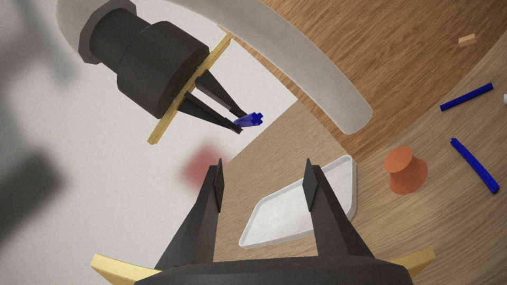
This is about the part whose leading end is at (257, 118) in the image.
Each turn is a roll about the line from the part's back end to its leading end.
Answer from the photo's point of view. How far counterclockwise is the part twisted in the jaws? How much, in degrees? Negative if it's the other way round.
-13
